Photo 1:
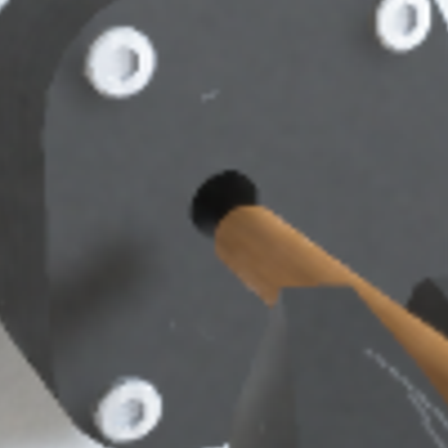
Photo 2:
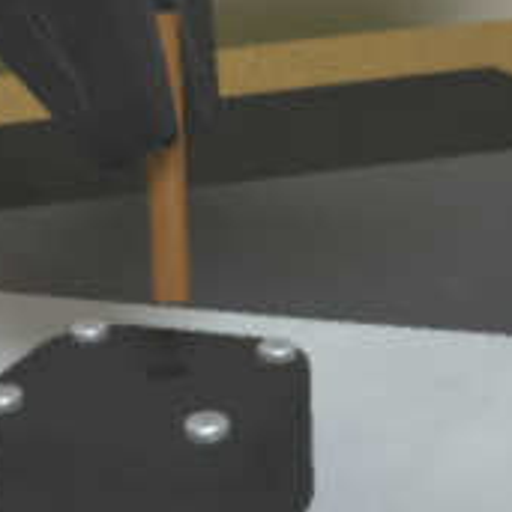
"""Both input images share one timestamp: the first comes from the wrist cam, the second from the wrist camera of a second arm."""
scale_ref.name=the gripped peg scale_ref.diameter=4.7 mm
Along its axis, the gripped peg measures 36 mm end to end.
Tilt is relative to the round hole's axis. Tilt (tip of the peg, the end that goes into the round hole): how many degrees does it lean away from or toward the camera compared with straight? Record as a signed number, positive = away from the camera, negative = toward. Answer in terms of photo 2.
-4°

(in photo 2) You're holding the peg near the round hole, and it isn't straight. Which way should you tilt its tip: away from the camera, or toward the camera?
away

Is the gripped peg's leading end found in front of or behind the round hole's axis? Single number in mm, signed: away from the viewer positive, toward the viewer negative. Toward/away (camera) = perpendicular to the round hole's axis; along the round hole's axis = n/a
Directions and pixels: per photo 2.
2

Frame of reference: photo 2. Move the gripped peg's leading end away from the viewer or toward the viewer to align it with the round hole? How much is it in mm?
2 mm toward

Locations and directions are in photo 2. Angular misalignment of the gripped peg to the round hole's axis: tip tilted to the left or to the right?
Left

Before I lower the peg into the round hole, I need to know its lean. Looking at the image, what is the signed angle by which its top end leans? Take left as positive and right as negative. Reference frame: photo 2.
-3°
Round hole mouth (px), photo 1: [224, 205]
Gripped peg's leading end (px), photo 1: [247, 237]
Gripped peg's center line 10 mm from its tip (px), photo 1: [302, 283]
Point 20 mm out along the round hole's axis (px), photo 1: [354, 287]
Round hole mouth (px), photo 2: [164, 370]
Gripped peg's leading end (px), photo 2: [171, 297]
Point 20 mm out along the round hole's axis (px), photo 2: [151, 220]
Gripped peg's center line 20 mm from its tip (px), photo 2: [164, 140]
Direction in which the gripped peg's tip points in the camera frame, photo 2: [0.07, 0.98, 0.20]
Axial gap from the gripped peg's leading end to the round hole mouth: 9 mm
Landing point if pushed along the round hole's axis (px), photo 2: [176, 364]
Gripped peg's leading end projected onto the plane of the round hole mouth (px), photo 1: [195, 203]

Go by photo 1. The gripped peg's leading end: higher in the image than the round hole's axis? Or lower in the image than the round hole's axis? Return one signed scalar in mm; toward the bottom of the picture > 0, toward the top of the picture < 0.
-1
